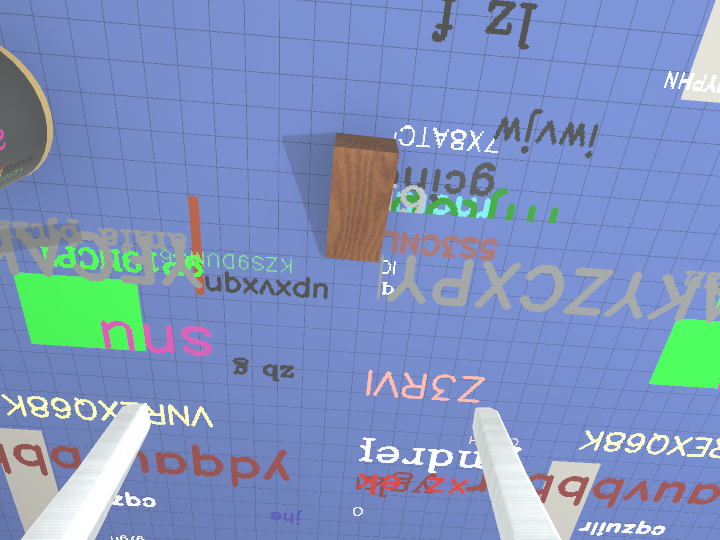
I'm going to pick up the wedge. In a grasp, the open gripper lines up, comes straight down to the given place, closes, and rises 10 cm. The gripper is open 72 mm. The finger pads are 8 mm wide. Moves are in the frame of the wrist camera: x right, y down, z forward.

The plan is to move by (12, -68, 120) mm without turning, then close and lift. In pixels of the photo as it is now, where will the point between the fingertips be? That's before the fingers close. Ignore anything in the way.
(363, 192)

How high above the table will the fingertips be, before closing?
12 mm

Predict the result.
It's held firmly, and lifts cleanly.
